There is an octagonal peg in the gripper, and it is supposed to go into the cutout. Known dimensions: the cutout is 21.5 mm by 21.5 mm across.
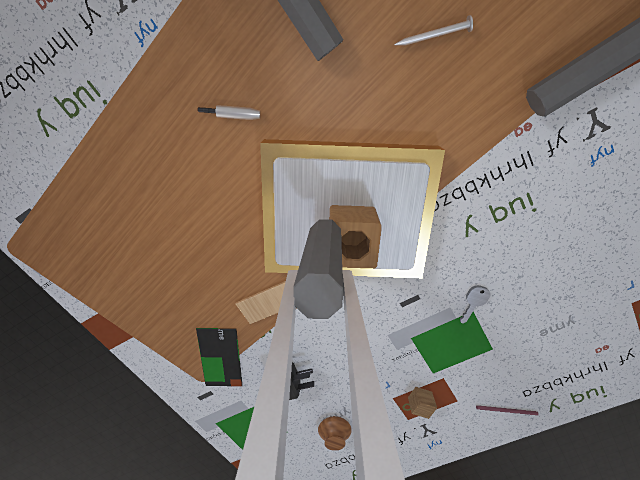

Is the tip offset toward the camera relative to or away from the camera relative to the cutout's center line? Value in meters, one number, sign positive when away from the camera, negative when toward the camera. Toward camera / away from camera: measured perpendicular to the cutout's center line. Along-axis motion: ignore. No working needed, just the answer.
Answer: -0.0117
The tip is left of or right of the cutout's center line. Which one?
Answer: Left
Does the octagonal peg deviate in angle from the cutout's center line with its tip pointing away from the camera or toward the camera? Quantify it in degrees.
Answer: Away, 8°
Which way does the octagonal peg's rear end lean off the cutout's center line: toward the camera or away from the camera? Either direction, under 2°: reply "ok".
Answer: Toward
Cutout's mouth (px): [354, 245]
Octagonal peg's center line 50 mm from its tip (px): [322, 258]
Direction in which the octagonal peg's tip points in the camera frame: [0.05, -0.29, 0.96]
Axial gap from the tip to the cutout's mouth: 0.0026 m
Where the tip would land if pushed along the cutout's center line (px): [325, 232]
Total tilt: 9°
